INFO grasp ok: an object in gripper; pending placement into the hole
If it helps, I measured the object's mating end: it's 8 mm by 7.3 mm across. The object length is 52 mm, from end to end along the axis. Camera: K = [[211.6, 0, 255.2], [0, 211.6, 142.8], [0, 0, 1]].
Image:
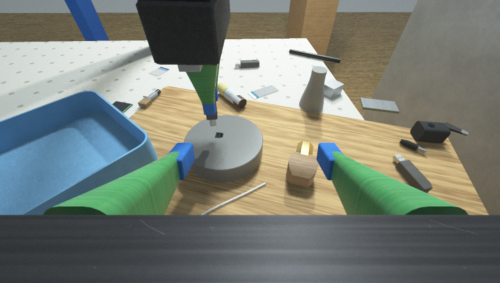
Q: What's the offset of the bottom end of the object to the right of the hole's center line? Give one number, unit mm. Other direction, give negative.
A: -5

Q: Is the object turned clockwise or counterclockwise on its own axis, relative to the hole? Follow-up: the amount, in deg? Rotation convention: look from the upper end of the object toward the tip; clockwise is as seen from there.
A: Unclear from this view: probably between 27° clockwise and 28° counterclockwise. A closer look or another angle would help.

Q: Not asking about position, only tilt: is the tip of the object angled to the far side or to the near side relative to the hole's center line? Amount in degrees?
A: Unclear from this view: somewhere between 25° to the near side and 10° to the far side. I'd look again from closer, or from another side.

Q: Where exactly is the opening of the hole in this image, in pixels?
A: (219, 135)

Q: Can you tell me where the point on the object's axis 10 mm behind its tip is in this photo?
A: (212, 117)

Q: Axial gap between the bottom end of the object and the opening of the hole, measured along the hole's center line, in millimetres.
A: 21 mm

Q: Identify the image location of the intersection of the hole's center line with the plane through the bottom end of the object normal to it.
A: (217, 122)

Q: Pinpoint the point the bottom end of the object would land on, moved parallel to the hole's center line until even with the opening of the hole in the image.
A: (215, 137)

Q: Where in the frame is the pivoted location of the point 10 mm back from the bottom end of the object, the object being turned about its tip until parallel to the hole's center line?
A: (212, 117)
